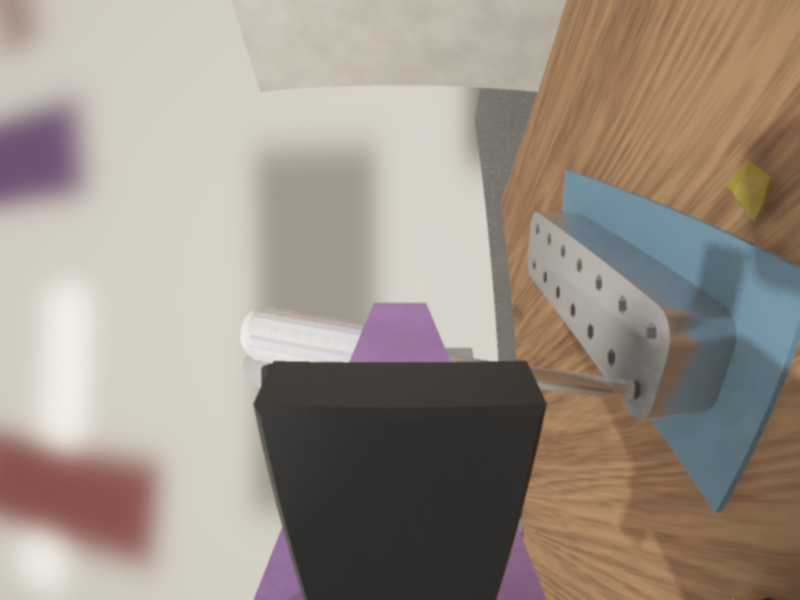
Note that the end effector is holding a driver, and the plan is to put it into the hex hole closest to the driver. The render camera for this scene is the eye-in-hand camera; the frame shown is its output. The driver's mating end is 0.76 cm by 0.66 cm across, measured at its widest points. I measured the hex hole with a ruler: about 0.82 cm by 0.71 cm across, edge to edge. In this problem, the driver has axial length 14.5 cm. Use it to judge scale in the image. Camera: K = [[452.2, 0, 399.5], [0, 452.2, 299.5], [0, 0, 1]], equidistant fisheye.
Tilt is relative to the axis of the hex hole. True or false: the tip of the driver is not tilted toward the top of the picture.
True
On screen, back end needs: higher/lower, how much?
Lower, 9°
